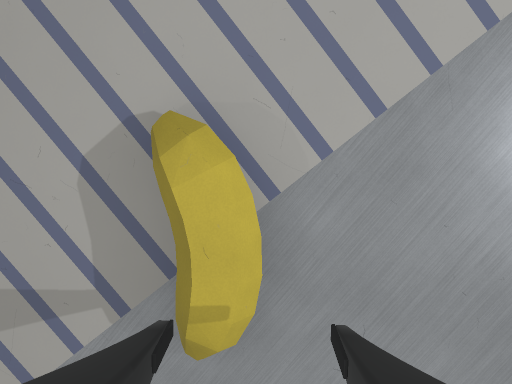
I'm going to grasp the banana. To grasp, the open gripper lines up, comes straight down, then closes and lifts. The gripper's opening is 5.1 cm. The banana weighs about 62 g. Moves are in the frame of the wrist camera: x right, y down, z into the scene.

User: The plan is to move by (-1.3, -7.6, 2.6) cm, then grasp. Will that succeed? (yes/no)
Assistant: no
